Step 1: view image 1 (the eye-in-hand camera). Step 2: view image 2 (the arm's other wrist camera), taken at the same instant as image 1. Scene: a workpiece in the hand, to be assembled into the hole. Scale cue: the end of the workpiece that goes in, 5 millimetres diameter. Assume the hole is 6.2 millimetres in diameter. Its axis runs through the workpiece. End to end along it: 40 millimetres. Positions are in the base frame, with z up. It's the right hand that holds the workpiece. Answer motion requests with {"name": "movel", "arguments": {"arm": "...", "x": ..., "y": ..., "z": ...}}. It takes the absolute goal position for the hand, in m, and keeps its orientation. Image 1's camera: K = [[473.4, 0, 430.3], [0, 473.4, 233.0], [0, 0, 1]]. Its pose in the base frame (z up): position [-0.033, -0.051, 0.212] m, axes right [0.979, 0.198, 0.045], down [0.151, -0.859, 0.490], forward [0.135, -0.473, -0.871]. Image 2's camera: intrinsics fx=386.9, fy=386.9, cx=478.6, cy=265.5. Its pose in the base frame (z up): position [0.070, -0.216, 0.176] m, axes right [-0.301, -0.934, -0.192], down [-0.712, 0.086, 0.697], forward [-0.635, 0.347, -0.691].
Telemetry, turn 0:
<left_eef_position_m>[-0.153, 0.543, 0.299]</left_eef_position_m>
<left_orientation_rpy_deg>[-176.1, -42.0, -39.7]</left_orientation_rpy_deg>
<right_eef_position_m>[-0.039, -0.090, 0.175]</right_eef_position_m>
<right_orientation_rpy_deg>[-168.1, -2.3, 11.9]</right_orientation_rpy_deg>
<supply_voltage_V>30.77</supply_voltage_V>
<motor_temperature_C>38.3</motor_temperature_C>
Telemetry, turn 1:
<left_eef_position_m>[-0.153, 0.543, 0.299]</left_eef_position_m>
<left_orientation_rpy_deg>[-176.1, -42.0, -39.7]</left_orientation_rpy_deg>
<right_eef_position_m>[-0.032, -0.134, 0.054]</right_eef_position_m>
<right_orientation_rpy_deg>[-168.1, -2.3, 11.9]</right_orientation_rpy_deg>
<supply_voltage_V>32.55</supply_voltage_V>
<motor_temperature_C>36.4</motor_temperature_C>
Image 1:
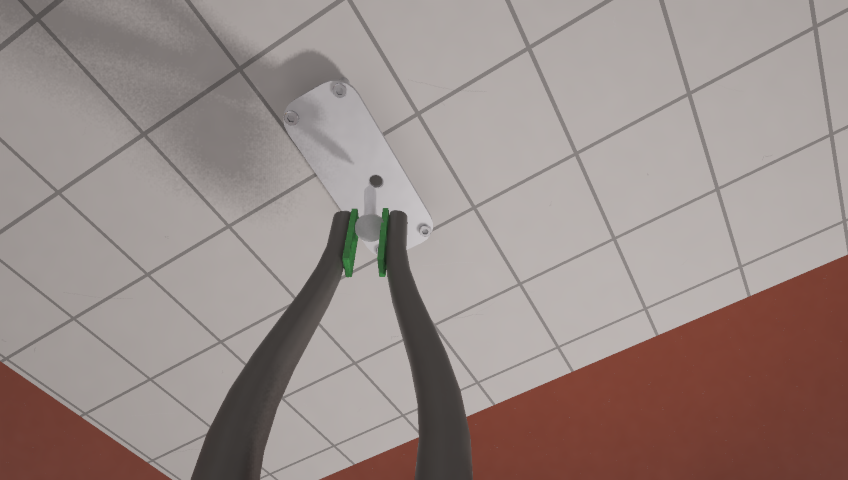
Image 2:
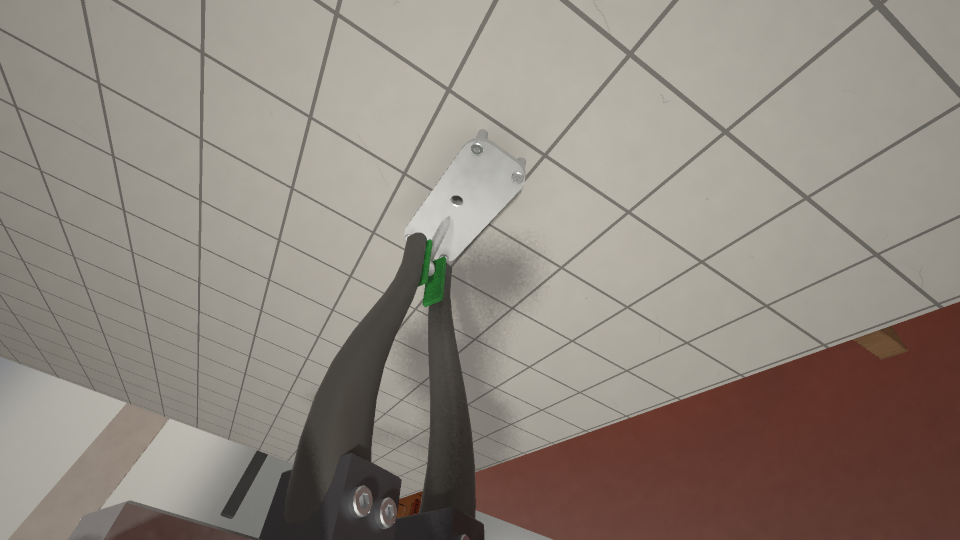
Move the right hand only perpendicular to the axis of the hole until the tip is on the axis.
{"name": "movel", "arguments": {"arm": "right", "x": -0.030, "y": -0.136, "z": 0.054}}
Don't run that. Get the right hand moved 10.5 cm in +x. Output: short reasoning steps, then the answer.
Now at [-0.032, -0.134, 0.054]
Move by [0.105, 0.000, 0.000]
x: -0.032 + 0.105 = 0.073
y: -0.134 + 0.000 = -0.134
z: 0.054 + 0.000 = 0.054
Answer: {"name": "movel", "arguments": {"arm": "right", "x": 0.073, "y": -0.134, "z": 0.054}}
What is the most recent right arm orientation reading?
[-168.1, -2.3, 11.9]
